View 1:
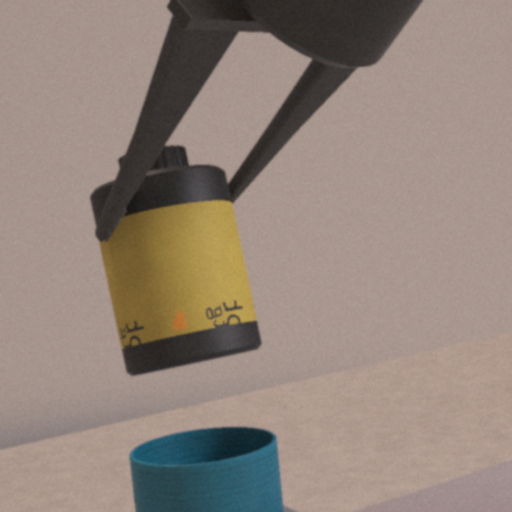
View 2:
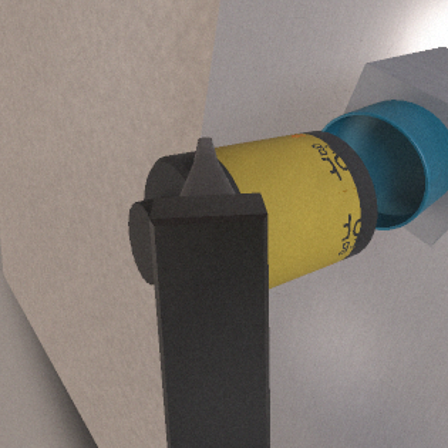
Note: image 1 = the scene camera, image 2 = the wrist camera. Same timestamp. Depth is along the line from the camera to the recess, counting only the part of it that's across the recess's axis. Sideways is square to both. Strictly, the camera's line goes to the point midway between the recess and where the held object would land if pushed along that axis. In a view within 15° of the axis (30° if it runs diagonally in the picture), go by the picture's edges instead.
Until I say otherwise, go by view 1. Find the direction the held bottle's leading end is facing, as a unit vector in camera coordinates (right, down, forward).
[0.21, 0.98, -0.03]

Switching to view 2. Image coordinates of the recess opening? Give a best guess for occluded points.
(364, 171)

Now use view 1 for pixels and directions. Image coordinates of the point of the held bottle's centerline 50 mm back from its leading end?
(172, 251)

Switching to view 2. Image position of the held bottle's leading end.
(326, 192)

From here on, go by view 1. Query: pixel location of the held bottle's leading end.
(195, 362)

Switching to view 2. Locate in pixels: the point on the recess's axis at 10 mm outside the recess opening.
(355, 176)

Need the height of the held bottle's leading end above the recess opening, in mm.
37.0 mm

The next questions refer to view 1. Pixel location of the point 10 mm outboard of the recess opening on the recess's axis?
(201, 422)

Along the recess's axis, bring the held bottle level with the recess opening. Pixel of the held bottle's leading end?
(204, 444)

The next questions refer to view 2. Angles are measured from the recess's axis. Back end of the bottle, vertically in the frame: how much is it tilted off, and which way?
10°, up

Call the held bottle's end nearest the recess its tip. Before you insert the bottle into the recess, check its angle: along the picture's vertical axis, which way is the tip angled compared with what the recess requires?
Down

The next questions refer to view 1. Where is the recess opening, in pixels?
(203, 444)

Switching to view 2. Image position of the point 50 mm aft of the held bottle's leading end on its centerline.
(240, 216)

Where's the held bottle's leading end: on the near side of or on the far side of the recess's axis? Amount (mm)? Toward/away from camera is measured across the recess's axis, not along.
Near side, 0.4 mm

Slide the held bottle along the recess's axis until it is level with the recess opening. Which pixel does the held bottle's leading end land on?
(365, 171)

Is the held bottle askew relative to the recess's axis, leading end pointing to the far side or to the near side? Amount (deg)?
Near side, 7°
